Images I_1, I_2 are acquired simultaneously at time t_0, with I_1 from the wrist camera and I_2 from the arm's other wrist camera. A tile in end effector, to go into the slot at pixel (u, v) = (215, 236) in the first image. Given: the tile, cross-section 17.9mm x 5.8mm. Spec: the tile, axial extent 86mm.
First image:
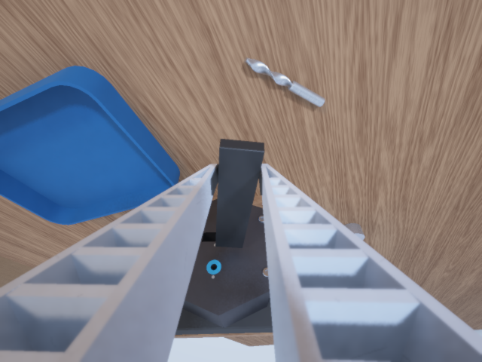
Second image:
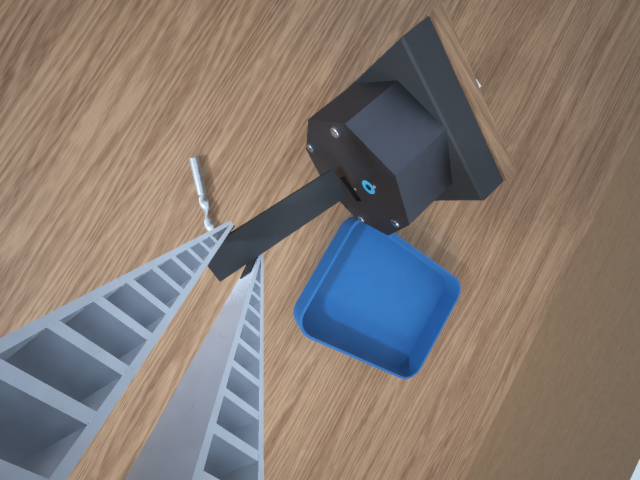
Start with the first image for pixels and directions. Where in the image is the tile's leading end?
[229, 243]
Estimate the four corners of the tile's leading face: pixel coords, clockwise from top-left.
[216, 238], [242, 240], [242, 248], [215, 246]
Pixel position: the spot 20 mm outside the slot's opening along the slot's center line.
[212, 221]
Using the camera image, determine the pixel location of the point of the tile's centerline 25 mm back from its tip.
[231, 224]
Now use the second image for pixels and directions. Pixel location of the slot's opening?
[350, 189]
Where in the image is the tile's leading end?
[338, 182]
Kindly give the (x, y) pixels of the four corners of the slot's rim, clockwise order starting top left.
[339, 177], [344, 176], [361, 201], [356, 201]
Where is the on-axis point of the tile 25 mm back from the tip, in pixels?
[304, 205]
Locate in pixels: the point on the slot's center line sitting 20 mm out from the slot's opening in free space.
[328, 209]
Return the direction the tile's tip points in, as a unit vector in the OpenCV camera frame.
[0.80, -0.56, 0.22]
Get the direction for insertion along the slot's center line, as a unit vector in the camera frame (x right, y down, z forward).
[0.73, -0.66, 0.17]
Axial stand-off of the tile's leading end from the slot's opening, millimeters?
8 mm
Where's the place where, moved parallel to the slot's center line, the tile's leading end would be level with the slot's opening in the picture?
[348, 174]
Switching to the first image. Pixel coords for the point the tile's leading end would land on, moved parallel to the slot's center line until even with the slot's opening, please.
[230, 248]
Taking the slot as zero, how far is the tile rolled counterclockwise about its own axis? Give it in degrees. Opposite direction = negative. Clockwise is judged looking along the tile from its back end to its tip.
-2
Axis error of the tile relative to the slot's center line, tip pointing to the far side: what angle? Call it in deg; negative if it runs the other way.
+2
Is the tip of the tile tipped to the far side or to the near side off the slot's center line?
Far side
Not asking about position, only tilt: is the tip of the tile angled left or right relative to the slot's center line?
Left
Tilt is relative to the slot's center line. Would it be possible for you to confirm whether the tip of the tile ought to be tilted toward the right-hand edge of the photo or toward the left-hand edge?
It ought to be tilted toward the right-hand edge.
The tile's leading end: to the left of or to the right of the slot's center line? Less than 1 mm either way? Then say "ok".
Right
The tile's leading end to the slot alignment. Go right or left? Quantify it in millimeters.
Left, 8 mm
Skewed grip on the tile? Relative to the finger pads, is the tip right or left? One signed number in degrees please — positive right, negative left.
-8
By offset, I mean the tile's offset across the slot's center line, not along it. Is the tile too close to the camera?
Yes.
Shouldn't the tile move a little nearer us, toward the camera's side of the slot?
No
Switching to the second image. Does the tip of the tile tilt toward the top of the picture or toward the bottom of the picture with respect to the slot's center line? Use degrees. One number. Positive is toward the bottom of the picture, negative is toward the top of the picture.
+7
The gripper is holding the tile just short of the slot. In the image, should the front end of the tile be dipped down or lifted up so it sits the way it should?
up
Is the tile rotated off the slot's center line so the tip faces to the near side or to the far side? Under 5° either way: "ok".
ok
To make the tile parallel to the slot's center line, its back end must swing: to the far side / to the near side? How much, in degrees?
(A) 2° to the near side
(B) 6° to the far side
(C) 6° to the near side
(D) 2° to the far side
D
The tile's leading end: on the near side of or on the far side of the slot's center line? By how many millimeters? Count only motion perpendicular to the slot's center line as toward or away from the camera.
Near side, 12 mm
